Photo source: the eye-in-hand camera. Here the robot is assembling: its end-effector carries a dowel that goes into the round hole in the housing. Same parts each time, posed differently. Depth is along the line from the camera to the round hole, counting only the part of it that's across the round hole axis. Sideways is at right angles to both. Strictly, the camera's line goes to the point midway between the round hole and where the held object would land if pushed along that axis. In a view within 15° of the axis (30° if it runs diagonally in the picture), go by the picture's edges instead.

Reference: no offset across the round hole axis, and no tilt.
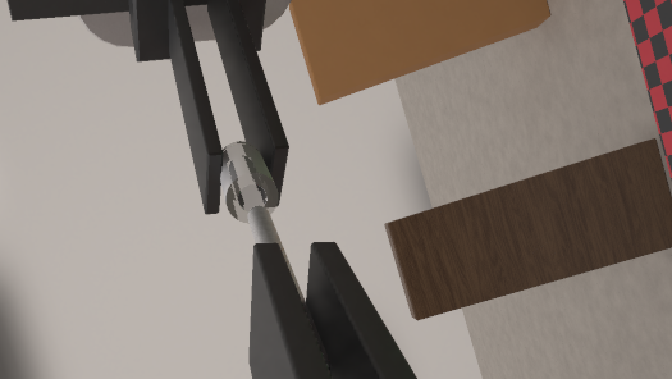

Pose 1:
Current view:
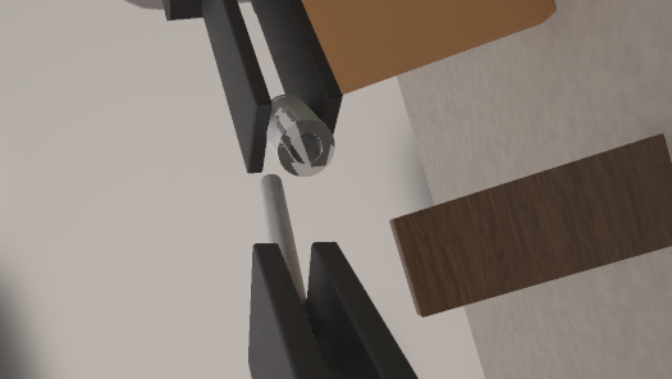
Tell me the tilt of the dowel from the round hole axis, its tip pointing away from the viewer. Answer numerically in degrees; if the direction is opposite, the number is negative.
-7
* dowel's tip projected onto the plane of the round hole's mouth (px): (266, 175)
